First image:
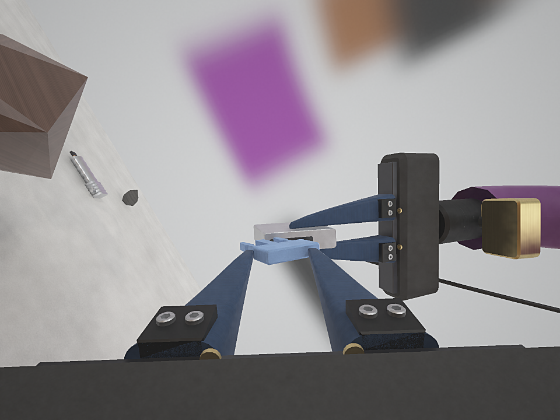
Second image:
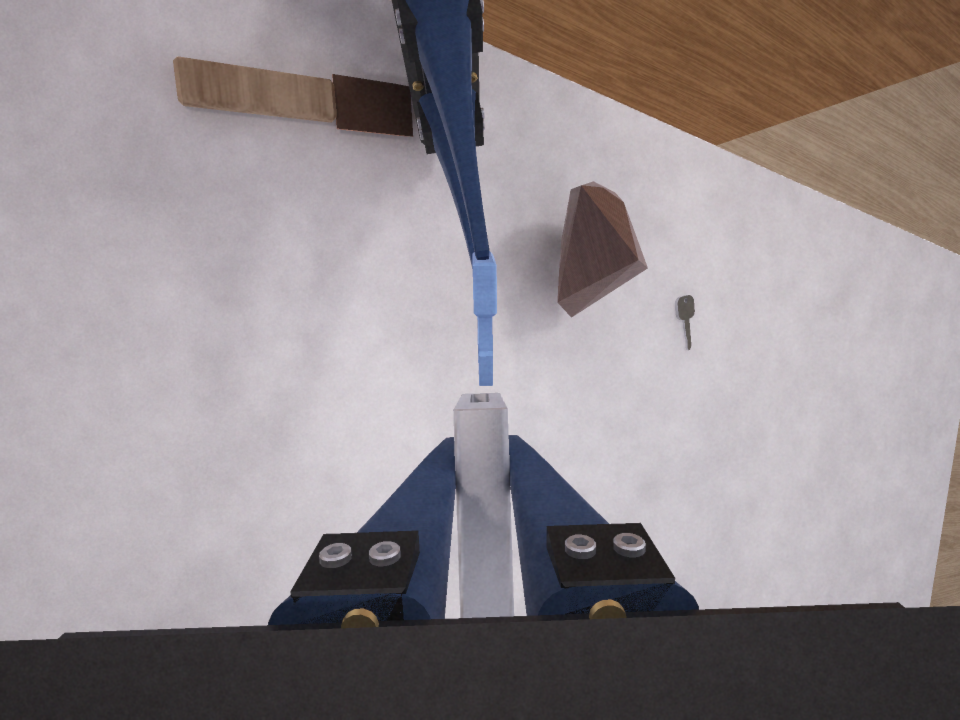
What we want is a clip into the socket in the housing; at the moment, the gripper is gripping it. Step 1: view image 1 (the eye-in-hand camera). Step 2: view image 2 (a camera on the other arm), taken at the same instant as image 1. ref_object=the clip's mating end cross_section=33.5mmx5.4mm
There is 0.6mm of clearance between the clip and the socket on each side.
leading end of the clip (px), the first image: (259, 243)
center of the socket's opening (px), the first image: (291, 242)
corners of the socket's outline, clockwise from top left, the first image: (269, 239), (313, 236), (313, 244), (269, 248)
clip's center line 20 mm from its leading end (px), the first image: (272, 247)
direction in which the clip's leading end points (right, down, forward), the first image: [-0.52, -0.03, 0.85]
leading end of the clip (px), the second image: (485, 372)
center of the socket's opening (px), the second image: (479, 397)
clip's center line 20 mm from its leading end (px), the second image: (484, 324)
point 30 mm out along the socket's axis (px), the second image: (476, 313)
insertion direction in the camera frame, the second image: [0.03, 1.00, 0.02]
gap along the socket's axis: 8 mm
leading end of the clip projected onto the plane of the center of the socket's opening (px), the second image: (485, 392)
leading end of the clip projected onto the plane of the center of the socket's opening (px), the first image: (257, 241)

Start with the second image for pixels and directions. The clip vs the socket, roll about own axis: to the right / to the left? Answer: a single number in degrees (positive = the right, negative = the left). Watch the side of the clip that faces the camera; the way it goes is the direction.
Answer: +0.7

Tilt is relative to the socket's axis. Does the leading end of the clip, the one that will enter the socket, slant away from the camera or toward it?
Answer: away

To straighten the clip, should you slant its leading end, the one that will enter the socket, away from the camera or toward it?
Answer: toward

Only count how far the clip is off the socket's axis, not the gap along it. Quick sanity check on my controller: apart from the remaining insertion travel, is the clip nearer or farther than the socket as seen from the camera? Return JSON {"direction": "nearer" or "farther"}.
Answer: {"direction": "farther"}

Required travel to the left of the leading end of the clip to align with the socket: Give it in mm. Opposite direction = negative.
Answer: +2

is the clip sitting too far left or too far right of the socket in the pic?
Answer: too far right

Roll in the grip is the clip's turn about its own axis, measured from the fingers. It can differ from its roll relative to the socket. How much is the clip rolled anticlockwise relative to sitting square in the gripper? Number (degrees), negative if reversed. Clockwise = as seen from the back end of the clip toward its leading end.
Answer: +1.3
